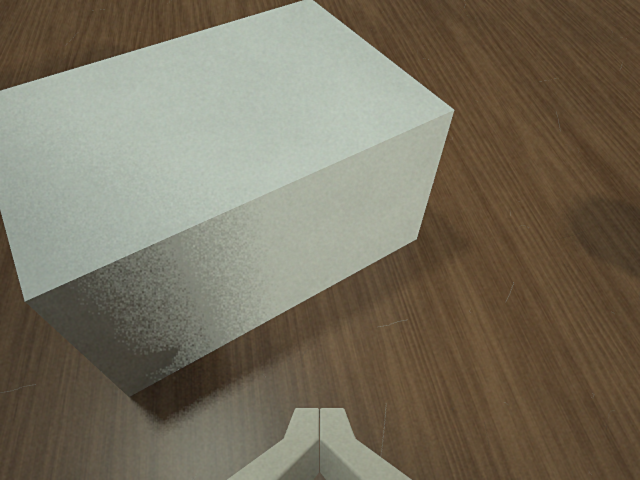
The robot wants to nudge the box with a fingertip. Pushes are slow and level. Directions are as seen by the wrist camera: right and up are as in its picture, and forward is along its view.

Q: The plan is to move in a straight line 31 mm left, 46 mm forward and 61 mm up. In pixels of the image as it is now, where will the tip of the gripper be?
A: [237, 215]

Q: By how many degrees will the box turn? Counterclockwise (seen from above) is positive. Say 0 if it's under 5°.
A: 0

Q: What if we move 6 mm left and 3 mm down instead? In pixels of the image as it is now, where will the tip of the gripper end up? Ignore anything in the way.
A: [299, 434]

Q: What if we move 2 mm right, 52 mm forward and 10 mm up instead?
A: [323, 345]

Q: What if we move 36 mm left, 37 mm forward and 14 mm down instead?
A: [220, 420]

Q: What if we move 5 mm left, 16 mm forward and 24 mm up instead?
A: [302, 328]

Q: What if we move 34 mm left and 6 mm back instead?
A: [192, 434]
